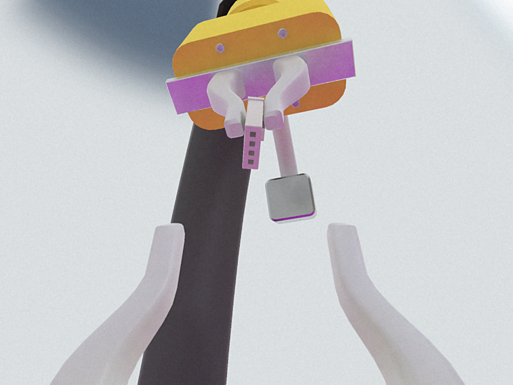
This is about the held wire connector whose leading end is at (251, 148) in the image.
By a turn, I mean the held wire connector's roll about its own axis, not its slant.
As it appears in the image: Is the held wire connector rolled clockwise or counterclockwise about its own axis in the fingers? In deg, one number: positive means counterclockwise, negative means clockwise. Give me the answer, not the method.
-18
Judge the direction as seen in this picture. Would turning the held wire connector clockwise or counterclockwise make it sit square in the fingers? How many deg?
Counterclockwise, 18 degrees
